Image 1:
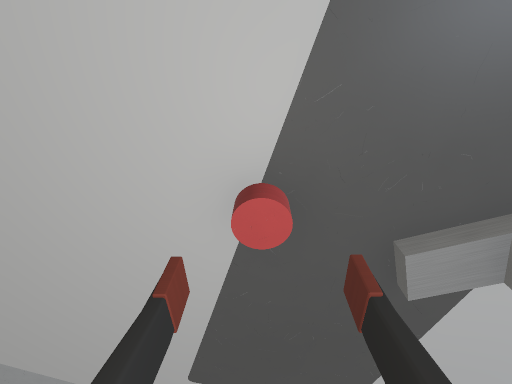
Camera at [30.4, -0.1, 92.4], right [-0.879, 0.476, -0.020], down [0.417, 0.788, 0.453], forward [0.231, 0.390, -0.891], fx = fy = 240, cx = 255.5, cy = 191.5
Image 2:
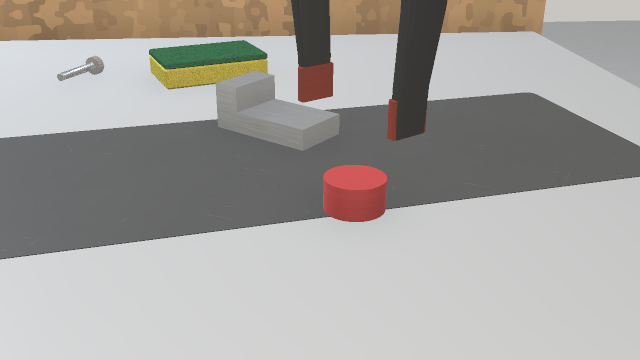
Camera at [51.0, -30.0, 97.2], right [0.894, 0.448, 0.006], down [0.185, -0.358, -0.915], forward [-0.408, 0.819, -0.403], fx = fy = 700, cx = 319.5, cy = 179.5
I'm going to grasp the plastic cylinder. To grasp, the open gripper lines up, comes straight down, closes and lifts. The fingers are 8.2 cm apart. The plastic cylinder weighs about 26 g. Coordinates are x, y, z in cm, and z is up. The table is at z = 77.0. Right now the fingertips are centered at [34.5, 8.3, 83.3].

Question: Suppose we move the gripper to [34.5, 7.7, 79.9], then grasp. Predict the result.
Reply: The fingers miss it, and close on air.
